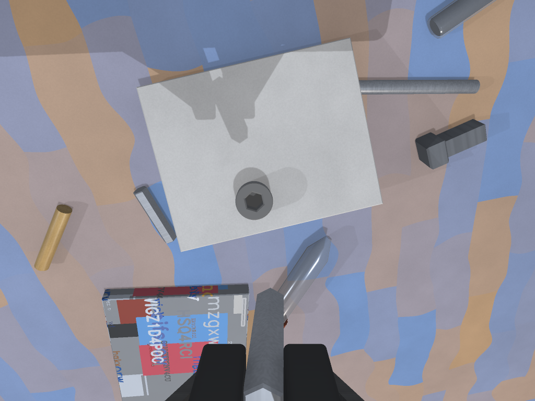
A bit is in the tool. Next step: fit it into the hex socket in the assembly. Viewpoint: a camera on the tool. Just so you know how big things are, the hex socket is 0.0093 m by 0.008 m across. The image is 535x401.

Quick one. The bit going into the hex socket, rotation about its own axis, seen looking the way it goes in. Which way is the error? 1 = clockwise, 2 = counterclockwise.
1
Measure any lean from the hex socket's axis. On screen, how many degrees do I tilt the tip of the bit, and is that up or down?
7°, down
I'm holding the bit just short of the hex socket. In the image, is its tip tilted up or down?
Up
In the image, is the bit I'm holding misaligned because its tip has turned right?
Yes
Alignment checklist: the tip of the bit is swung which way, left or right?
right
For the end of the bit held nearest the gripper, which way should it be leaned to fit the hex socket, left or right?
right
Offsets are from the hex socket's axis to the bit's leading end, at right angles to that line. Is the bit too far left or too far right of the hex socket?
right
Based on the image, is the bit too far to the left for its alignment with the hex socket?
No
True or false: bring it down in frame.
False
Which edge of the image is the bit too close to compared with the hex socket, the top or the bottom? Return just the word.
bottom
